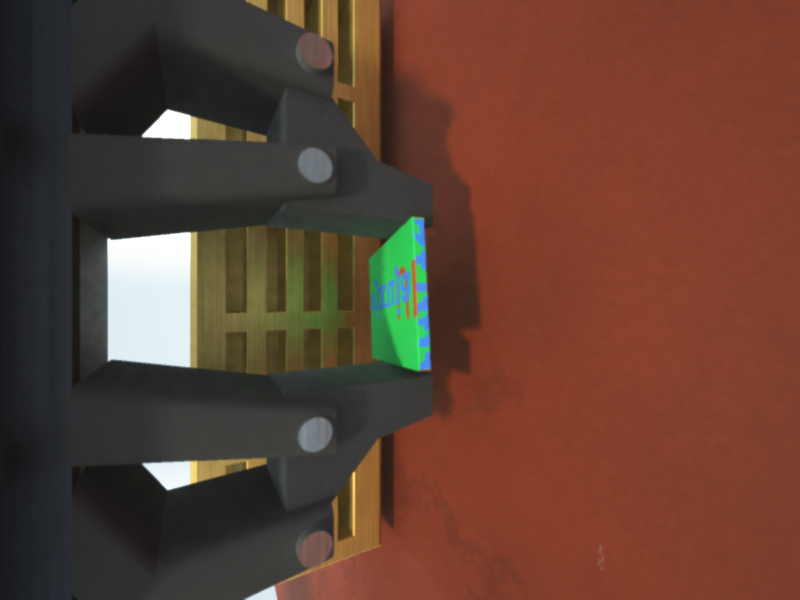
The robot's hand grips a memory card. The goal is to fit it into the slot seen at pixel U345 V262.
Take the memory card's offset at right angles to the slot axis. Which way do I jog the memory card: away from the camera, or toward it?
toward

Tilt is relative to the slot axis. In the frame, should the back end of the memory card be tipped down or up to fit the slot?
down

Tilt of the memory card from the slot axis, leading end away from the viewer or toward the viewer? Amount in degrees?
Away, 10.5 degrees

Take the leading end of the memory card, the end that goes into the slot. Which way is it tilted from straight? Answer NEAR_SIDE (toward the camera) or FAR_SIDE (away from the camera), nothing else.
FAR_SIDE

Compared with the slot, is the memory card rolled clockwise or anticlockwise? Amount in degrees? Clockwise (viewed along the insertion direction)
0.0 degrees
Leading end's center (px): [374, 307]
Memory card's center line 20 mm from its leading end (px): [399, 299]
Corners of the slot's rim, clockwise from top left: [338, 213], [353, 215], [353, 310], [338, 311]
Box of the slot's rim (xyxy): [338, 213, 353, 311]
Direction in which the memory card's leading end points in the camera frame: [-0.30, 0.10, 0.95]
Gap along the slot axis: 13 mm
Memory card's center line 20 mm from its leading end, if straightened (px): [418, 309]
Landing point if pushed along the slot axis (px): [355, 306]
